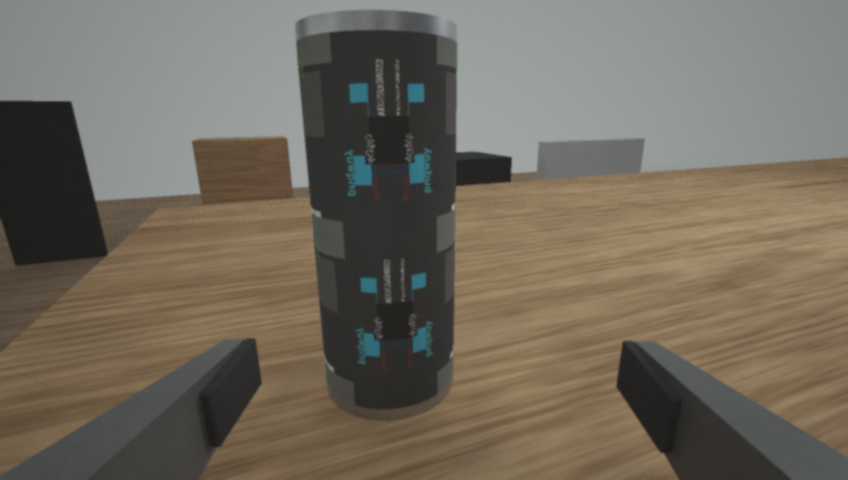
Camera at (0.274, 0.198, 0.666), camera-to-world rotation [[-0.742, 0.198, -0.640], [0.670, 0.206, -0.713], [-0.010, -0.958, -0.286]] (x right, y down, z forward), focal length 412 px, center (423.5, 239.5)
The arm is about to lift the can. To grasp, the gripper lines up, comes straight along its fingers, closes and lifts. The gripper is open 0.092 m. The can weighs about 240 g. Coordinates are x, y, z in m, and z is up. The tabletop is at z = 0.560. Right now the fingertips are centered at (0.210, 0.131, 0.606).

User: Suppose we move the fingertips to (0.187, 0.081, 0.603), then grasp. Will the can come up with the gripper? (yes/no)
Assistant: yes

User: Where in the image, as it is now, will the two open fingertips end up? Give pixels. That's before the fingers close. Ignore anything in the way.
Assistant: (268, 289) and (510, 289)

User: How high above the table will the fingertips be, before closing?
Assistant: 0.043 m

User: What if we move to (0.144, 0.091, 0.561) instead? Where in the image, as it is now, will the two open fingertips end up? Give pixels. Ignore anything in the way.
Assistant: (380, 354) and (581, 355)

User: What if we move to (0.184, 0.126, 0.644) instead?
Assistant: (327, 199) and (660, 198)

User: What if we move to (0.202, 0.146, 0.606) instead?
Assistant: (313, 373) and (693, 376)

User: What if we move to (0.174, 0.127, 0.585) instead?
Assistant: (368, 367) and (645, 369)

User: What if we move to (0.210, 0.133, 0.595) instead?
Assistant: (267, 398) and (622, 401)

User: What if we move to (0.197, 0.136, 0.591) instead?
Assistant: (316, 395) and (648, 399)

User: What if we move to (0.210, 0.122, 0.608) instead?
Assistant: (246, 340) and (585, 342)
